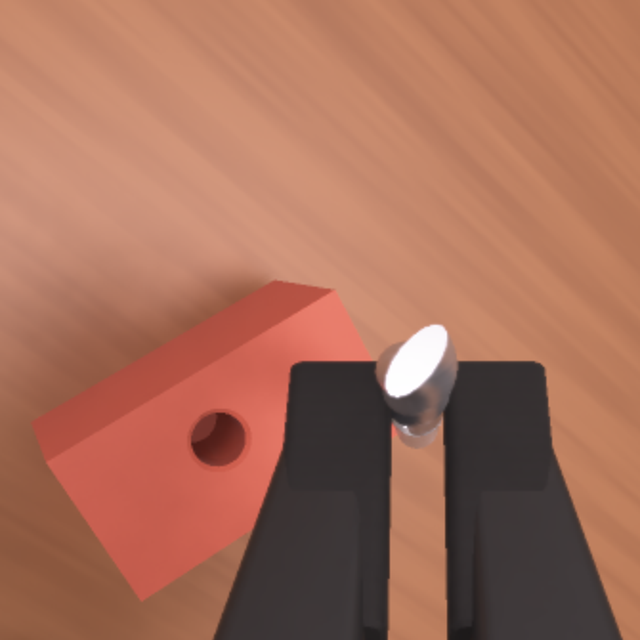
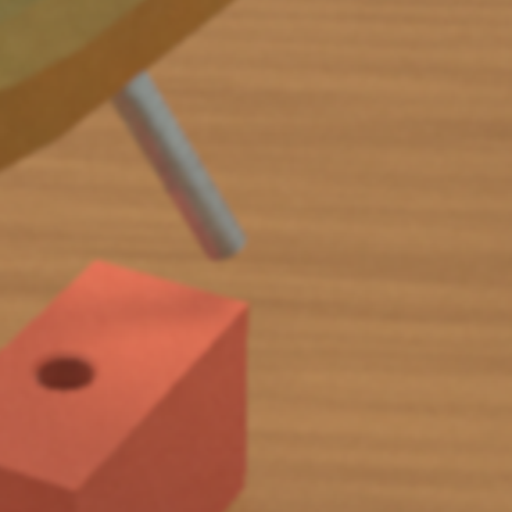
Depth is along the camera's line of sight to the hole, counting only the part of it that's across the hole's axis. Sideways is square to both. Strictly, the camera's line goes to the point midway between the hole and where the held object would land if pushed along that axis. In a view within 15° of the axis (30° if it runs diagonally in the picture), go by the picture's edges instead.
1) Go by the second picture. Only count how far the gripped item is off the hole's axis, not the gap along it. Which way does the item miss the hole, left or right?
right
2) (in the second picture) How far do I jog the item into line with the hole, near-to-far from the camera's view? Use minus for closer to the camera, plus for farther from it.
-16.9 mm
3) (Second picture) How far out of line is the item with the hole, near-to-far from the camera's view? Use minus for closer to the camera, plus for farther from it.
+16.9 mm
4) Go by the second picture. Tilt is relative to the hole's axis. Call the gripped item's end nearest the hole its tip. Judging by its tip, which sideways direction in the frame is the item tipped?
Right
